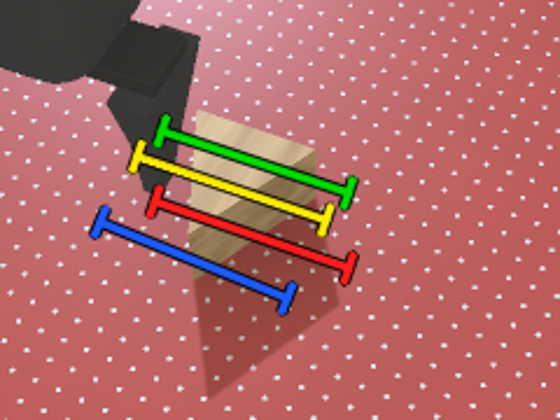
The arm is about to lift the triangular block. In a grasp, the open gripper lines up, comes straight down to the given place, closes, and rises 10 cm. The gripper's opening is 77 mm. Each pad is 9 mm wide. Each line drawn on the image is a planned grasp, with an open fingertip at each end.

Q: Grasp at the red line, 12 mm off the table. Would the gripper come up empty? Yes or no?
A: No
